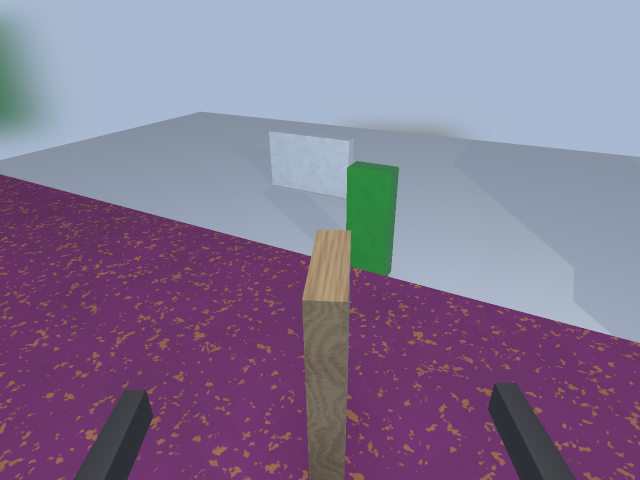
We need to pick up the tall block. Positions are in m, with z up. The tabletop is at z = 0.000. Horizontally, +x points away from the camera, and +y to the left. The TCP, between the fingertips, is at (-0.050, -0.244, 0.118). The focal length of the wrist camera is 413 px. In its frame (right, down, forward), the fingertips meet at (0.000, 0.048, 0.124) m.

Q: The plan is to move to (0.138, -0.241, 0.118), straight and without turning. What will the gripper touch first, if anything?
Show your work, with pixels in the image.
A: Path of the gripper's tip: (320, 400) to (315, 184)
Height above the table: 0.118 m to 0.118 m
After 0.157 m, the body of the gripper hits the tall block at (347, 320).
Answer: The tall block

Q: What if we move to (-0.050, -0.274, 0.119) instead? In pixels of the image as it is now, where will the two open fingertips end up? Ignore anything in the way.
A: (248, 399) and (591, 393)

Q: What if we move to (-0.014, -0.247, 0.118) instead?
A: (193, 325) and (464, 320)
